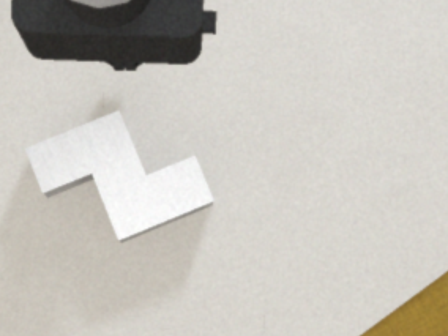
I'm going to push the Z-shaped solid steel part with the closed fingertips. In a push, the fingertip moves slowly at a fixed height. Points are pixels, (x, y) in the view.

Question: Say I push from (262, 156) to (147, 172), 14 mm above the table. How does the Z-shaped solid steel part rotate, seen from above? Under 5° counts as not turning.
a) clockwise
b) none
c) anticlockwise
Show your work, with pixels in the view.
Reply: In the view, it goes mostly left.
The center of mass is at (120, 177).
The push's line passes through the center of mass.
Pushing left, through the center of mass, slides it with almost no turn.
Answer: b
